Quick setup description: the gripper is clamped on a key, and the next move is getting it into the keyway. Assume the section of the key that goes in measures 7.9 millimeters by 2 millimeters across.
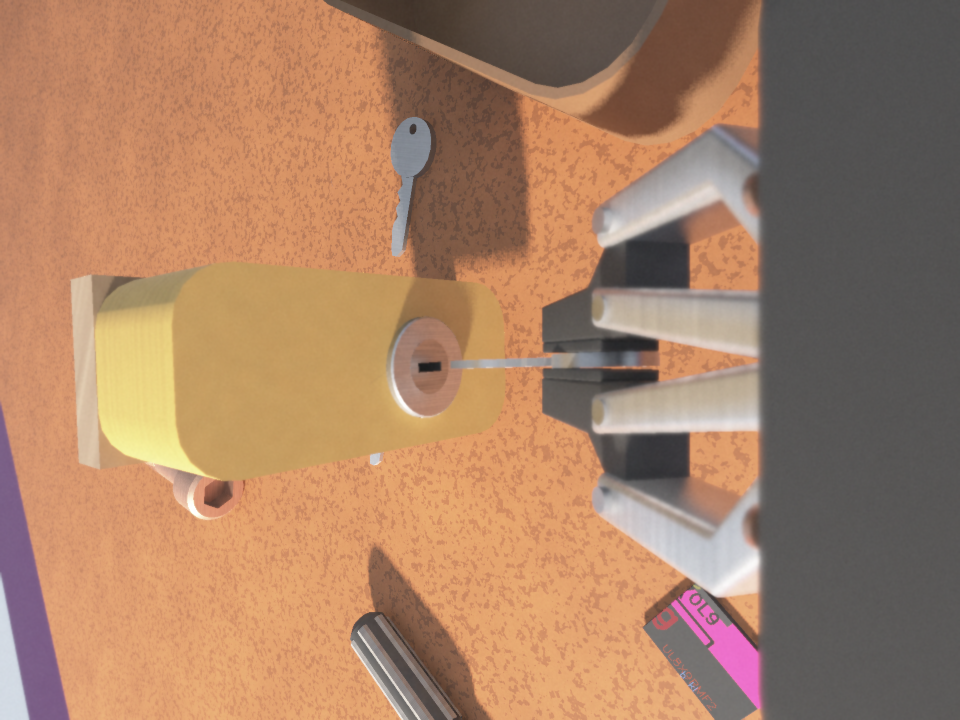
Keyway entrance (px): (429, 367)
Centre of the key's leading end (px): (453, 364)
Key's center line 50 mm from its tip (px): (641, 359)
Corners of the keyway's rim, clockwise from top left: (418, 362), (441, 361), (441, 371), (418, 372)
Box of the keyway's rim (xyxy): [418, 361, 441, 372]
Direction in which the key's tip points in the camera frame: [-0.79, 0.03, 0.61]
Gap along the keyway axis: 5 mm
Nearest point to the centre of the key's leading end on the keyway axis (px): (443, 367)
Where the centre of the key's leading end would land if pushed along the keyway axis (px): (440, 364)
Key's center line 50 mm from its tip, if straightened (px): (636, 365)

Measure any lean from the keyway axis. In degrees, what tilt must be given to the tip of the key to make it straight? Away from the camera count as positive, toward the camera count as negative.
+3°

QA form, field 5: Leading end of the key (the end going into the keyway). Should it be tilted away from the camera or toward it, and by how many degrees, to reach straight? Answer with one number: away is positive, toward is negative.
3°

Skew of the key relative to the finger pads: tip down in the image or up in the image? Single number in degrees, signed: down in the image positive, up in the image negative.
2

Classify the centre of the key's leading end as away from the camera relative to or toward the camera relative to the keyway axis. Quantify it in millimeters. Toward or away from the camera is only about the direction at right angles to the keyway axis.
Away, 4 mm

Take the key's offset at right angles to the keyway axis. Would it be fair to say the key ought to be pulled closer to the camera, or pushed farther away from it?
pulled

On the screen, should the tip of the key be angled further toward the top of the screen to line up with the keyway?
Yes
